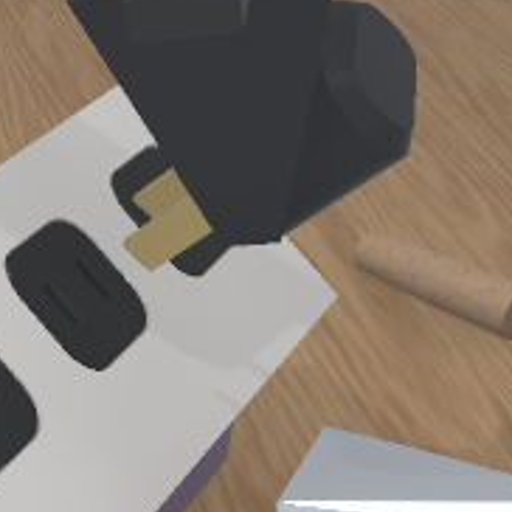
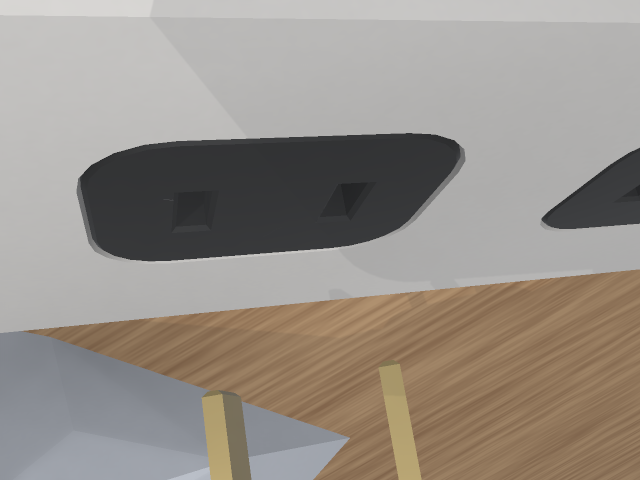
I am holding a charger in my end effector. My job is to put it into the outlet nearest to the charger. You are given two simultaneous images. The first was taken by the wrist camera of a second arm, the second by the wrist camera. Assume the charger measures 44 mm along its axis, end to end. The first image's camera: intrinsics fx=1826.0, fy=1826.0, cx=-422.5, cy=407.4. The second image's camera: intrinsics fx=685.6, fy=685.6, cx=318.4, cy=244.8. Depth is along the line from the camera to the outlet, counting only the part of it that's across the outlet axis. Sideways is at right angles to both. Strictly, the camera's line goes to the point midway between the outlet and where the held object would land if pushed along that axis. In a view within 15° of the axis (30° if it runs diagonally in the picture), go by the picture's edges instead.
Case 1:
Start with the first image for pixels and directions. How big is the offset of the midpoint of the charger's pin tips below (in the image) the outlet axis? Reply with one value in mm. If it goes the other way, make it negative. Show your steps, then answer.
Tip at (140, 233), outlet at (79, 292)
Gap along the axis ≈ 14.4 mm
Pushed straight in, it lands at (75, 286)
Its miss has a component of 6.9 px up in the image
Scale that way ≈ 6.32 px/mm
Offset = 6.9 / 6.32 = 1.1 mm
Answer: -1.1
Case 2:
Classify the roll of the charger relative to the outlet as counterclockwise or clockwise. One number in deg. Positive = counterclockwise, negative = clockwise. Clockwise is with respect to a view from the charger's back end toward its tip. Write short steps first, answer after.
Across its tip, its midline runs from (126, 220) to (155, 247)
Matched to the outlet, that would run from (128, 217) to (153, 250)
So it's rolled about 19° counterclockwise
Answer: 19
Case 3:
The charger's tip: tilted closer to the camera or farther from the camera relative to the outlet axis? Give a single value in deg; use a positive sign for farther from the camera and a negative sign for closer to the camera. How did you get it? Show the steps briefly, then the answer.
Tip at (140, 233)
30 mm back along its center line: (302, 121)
If it were straight, that would be at (293, 112)
The difference has a component of 1.2 px farther from the camera
At about 2.78 px/mm, that's 1.2 / 2.78 = 0.4 mm
Its back end leans asin(0.4 / 30) = 1° that way, so its tip points closer to the camera
Answer: -1
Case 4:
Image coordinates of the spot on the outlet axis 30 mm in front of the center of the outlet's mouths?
(221, 179)
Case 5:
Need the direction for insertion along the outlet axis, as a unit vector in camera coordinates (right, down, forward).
[-0.51, 0.51, 0.69]
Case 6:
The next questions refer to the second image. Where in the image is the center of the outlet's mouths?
(271, 208)
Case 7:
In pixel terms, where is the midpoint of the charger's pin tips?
(304, 378)
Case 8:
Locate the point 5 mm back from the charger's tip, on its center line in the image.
(314, 446)
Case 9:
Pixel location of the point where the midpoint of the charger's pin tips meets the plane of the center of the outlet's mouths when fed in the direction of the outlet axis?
(277, 202)
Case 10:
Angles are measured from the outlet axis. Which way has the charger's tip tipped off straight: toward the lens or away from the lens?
Toward the lens, by 4°.
